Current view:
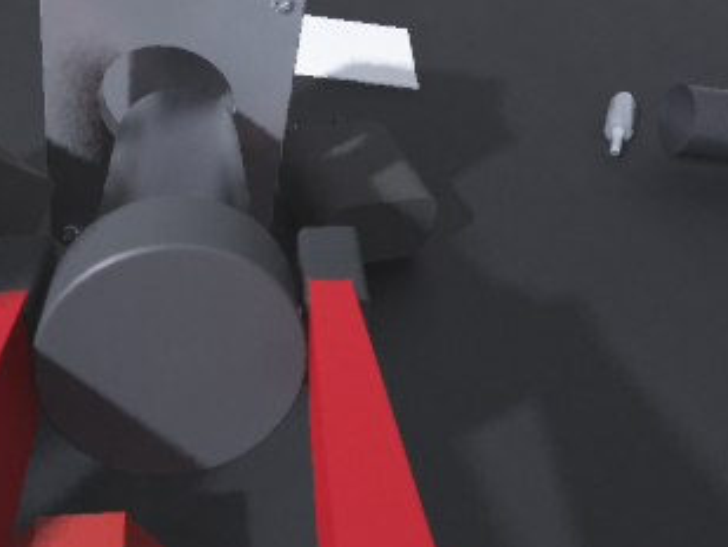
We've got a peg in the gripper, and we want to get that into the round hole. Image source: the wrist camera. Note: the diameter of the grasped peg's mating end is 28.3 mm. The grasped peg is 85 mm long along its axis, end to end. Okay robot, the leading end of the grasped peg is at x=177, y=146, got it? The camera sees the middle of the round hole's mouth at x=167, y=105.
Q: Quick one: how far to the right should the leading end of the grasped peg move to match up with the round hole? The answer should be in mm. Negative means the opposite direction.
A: -4.5
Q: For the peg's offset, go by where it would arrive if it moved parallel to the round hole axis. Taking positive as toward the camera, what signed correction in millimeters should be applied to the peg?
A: +4.0 mm
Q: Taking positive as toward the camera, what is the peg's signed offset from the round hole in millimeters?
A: -4.0 mm
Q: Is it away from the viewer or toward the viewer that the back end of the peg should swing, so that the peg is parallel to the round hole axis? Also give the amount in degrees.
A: Away, 16.3 degrees
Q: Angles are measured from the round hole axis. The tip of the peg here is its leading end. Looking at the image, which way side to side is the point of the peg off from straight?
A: Left
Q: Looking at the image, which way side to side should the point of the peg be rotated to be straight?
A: Right
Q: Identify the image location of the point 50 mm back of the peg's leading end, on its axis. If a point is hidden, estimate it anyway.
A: x=176, y=246
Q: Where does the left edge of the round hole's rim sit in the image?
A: x=98, y=90
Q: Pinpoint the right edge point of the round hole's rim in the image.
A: x=233, y=119
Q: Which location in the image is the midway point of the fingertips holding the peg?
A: x=181, y=274
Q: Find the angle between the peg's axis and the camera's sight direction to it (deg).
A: 20.7 degrees
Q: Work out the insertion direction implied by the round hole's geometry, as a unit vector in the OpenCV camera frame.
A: [-0.03, -0.57, 0.82]
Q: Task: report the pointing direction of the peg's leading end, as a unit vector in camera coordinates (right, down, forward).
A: [-0.17, -0.34, 0.93]
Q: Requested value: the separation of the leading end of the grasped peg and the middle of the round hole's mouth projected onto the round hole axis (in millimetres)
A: 9.8 mm
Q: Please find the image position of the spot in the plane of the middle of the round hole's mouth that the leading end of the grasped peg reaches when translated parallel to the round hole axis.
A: x=182, y=122
